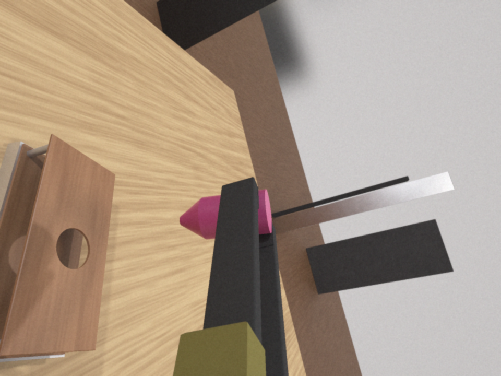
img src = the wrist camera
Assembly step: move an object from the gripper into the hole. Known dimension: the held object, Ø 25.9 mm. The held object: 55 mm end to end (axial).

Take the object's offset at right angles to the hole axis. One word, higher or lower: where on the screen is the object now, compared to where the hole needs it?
higher
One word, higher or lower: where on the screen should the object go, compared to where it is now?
lower
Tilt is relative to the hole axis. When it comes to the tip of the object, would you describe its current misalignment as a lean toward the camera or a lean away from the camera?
Toward
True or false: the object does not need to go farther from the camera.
True
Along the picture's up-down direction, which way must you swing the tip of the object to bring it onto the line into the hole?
Downward
